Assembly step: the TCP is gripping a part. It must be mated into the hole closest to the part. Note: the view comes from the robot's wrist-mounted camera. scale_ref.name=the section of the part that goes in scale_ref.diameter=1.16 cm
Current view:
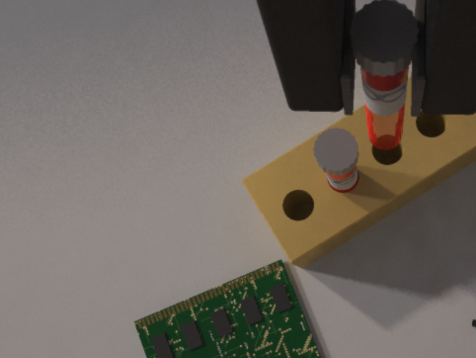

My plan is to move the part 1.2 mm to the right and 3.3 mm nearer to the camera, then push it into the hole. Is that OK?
No. That move goes the wrong way. Shift the part 1.2 mm to the right and 3.3 mm further from the camera. Then guide it straight in.

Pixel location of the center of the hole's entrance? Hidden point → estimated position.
[387, 149]

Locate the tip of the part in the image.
[385, 134]

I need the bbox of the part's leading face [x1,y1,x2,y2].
[369, 119, 400, 149]

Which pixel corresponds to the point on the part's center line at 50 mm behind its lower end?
[384, 69]

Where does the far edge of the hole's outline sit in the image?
[388, 134]

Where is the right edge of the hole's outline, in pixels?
[403, 150]

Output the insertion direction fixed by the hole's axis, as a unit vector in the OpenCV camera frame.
[0.04, 0.13, 0.99]

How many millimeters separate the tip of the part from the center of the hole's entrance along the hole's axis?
29.4 mm

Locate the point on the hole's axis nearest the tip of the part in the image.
[389, 124]

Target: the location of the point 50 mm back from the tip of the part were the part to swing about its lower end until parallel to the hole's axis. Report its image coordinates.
[388, 69]

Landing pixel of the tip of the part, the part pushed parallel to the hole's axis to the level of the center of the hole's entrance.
[383, 157]
